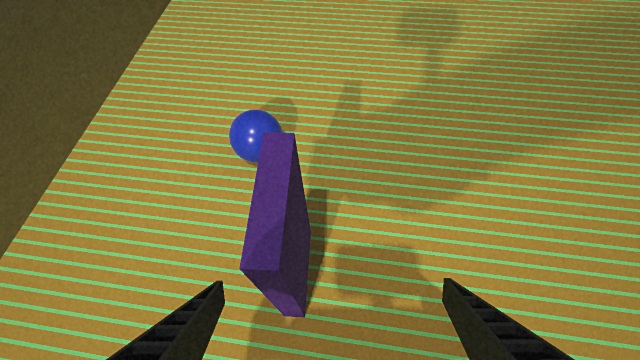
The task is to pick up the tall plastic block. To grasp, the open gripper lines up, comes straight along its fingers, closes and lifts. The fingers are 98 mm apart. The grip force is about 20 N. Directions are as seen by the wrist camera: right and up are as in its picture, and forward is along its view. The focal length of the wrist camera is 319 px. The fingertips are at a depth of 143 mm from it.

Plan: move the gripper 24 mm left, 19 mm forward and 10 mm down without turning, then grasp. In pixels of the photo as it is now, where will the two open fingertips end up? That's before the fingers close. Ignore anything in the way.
[188, 297] and [380, 295]

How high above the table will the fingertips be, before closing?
76 mm

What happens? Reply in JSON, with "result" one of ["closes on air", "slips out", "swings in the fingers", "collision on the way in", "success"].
{"result": "success"}

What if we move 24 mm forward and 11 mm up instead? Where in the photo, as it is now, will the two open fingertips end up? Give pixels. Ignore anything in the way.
[237, 255] and [425, 253]

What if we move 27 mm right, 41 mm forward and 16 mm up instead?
[291, 240] and [462, 237]

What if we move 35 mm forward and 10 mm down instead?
[242, 287] and [418, 285]

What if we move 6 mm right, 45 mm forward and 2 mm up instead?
[256, 261] and [423, 259]

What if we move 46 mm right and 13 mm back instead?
[325, 303] and [569, 301]

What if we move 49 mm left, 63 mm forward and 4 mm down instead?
[177, 263] and [328, 261]

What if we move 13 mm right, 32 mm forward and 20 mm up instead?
[265, 235] and [444, 232]
